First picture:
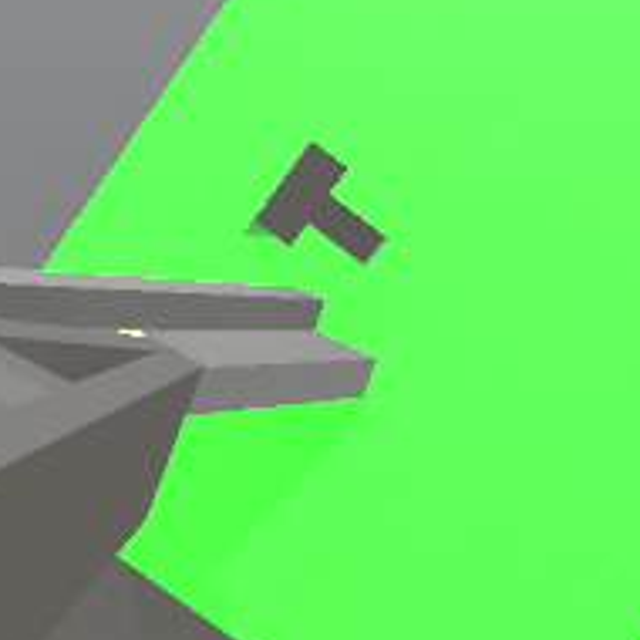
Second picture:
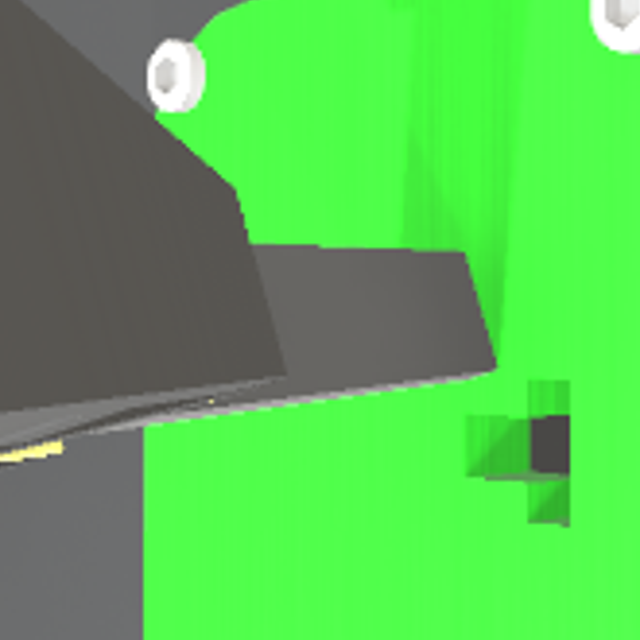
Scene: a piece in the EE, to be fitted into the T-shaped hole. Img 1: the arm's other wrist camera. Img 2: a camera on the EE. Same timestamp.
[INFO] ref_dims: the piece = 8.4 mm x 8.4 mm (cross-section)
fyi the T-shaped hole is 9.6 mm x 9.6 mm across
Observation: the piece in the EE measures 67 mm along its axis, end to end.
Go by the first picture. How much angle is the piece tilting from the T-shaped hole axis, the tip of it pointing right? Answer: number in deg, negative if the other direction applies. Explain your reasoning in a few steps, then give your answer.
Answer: Tip at [324, 356]
10 mm back along its center line: [270, 358]
If it were straight, that would be at [308, 393]
The difference has a component of 39.3 px left
At about 13.65 px/mm, that's 39.3 / 13.65 = 2.9 mm
Its tail end leans asin(2.9 / 10) = 17° that way, so its tip points right
=> +17
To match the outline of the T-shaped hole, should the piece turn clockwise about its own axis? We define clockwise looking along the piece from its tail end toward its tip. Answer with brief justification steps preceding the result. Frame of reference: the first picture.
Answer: Across its tip, its midline runs from [305, 405] to [344, 307]
Matched to the T-shaped hole, that would run from [293, 397] to [356, 315]
So it's rolled about 17° counterclockwise
=> yes
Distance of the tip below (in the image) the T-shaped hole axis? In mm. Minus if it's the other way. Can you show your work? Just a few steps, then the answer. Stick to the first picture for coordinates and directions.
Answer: Tip at [324, 356], T-shaped hole at [324, 224]
Gap along the axis ≈ 2.1 mm
Pushed straight in, it lands at [328, 349]
Its miss has a component of 125.2 px down in the image
Scale that way ≈ 12.27 px/mm
Offset = 125.2 / 12.27 = 10.2 mm
=> +10.2
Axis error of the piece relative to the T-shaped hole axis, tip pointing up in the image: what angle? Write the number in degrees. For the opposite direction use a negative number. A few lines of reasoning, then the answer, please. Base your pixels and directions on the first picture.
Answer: Tip at [324, 356]
10 mm back along its center line: [270, 358]
If it were straight, that would be at [308, 393]
The difference has a component of 30.8 px up in the image
At about 13.22 px/mm, that's 30.8 / 13.22 = 2.3 mm
Its tail end leans asin(2.3 / 10) = 13° that way, so its tip points down in the image
=> -13
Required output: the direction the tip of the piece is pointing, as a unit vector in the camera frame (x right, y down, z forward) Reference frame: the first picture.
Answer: [0.37, 0.00, 0.93]
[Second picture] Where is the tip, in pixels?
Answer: [427, 328]
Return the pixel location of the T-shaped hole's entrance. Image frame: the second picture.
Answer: [515, 449]
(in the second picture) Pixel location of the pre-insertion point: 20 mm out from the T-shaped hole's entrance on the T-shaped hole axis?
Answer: [285, 469]
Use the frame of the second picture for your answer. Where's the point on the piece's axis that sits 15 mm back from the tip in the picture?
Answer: [328, 334]
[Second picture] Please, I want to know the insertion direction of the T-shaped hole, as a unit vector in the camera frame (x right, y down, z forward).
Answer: [0.69, 0.01, 0.73]
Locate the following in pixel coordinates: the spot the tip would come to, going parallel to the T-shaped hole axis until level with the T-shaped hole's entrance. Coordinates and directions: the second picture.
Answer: [449, 328]
